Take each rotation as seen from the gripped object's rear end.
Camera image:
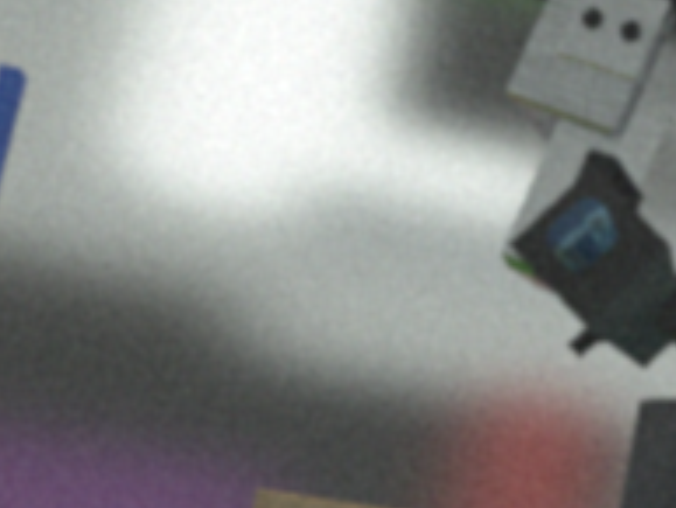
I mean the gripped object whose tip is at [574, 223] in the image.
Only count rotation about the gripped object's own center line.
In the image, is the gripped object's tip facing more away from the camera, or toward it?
toward
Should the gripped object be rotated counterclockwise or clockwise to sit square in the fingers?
clockwise
